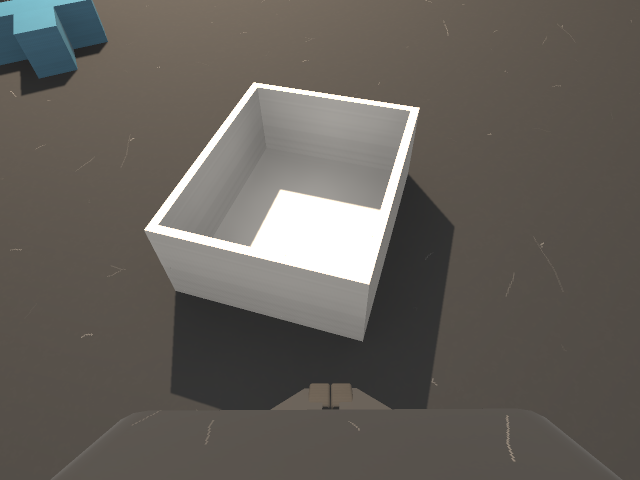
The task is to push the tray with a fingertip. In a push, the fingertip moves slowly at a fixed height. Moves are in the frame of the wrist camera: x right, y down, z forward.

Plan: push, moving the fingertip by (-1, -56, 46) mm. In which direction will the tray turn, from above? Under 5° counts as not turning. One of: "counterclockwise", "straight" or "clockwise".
counterclockwise

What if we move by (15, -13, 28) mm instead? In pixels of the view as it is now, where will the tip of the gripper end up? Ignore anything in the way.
(364, 344)

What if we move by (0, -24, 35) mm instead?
(328, 314)
